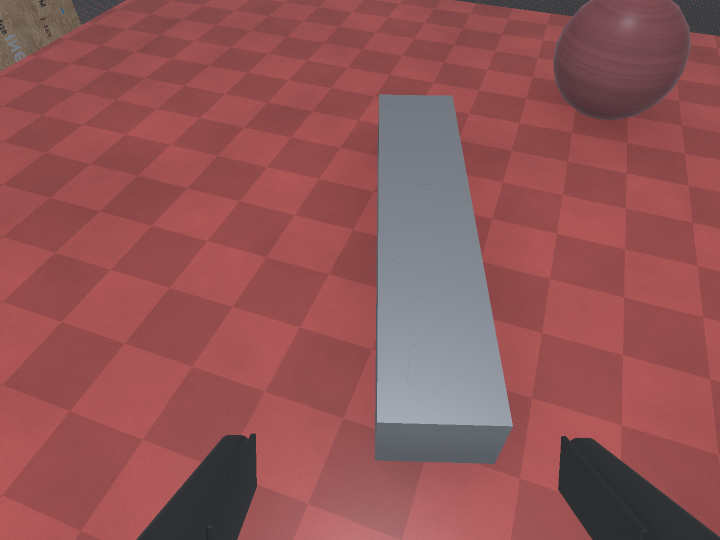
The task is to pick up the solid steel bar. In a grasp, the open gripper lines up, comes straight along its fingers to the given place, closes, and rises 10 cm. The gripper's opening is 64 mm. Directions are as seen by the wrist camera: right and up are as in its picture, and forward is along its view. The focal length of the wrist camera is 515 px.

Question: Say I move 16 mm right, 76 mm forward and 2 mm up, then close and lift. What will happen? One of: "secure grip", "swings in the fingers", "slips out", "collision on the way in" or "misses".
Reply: swings in the fingers

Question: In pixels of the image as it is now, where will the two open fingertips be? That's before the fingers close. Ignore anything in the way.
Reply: (342, 376) and (521, 378)
